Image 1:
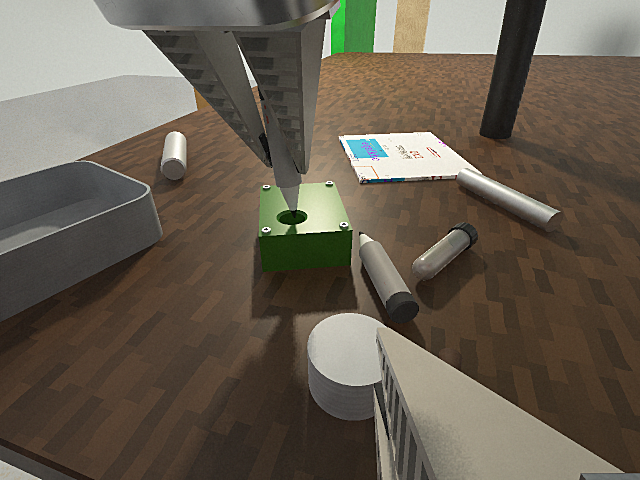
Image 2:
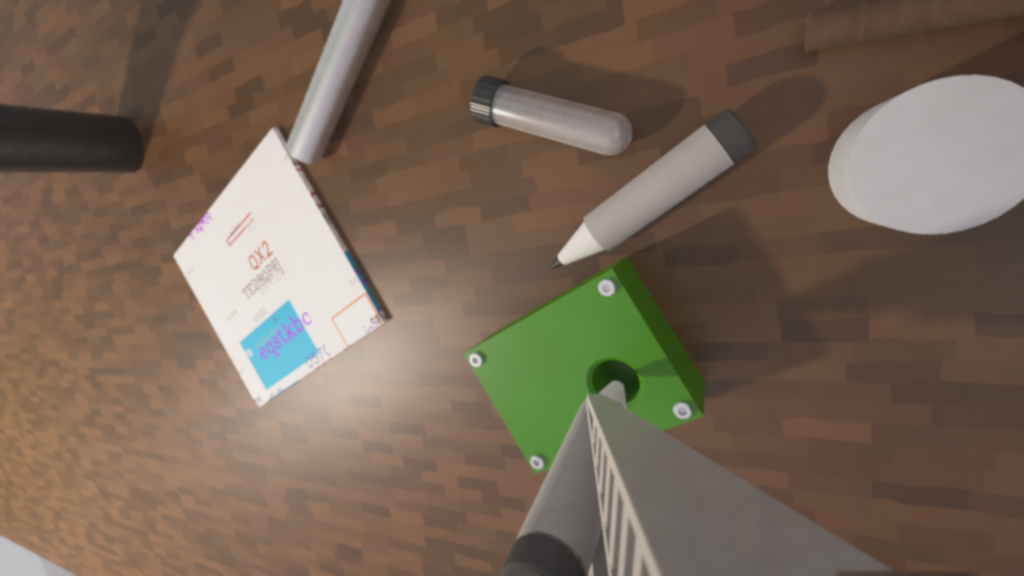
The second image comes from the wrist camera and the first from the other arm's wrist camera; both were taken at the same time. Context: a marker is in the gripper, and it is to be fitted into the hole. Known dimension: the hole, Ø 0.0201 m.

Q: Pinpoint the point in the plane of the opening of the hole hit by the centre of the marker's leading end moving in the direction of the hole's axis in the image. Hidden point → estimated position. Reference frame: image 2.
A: (621, 376)

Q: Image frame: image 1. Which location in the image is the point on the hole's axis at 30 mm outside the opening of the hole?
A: (290, 180)

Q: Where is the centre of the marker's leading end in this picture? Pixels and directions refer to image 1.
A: (294, 217)

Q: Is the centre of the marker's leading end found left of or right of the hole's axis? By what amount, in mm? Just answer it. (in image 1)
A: 2.1 mm right

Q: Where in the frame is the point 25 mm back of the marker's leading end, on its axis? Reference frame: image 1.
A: (289, 186)

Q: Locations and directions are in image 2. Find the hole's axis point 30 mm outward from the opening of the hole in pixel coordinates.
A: (596, 419)

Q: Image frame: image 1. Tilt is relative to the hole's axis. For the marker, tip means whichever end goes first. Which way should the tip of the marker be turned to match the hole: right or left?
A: Left

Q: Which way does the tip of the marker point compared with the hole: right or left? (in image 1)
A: Right

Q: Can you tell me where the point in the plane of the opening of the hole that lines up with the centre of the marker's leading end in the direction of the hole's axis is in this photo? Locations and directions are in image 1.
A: (294, 219)

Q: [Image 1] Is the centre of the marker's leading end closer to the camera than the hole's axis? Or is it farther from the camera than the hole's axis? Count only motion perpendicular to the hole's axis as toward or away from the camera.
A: closer

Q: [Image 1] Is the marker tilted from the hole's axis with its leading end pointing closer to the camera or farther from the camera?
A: closer

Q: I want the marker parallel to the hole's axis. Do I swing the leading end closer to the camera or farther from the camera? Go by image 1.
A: farther

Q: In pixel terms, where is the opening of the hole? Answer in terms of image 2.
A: (614, 384)

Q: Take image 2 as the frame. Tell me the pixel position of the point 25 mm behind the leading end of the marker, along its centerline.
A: (606, 414)

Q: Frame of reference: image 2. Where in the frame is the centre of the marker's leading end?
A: (620, 378)

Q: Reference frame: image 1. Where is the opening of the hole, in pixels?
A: (292, 216)
